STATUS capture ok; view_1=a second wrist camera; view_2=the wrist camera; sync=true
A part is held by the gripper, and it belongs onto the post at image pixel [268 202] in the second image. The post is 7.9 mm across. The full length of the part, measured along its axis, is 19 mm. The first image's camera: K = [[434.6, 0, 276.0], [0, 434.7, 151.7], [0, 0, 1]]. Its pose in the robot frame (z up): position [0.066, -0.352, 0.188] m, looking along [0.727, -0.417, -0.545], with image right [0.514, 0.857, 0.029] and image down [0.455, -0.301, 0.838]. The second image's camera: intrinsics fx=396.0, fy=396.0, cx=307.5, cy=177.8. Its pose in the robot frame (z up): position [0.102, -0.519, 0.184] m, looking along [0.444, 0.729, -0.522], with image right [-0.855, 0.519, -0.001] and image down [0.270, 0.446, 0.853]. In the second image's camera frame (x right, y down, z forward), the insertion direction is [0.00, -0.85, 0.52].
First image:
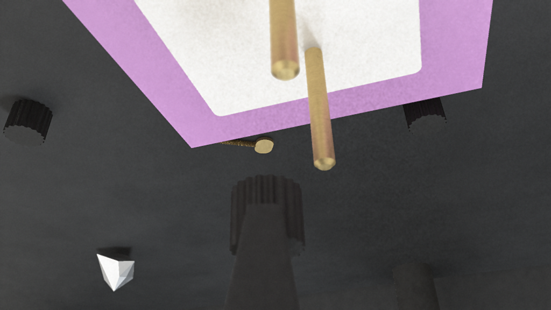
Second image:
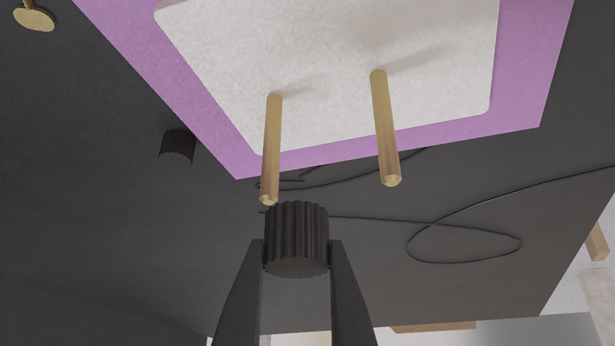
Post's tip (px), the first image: [325, 167]
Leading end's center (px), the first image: [266, 191]
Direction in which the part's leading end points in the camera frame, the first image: [-0.03, -0.83, 0.56]
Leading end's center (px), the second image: [296, 215]
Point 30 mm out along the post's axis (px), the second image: [264, 273]
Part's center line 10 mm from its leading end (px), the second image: [296, 242]
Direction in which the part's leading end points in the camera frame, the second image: [-0.01, -0.85, 0.52]
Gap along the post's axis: 16.2 mm
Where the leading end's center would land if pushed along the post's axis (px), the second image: [297, 175]
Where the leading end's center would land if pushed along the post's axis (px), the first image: [265, 149]
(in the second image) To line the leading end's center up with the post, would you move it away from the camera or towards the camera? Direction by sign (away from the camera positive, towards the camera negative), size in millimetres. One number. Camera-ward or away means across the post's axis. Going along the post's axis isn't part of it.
22.1
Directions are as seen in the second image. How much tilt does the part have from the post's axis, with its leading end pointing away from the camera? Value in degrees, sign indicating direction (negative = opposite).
0.0
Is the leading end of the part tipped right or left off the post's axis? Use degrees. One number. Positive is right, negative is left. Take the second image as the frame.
-0.7
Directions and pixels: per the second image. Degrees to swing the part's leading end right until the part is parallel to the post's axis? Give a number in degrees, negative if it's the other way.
0.7
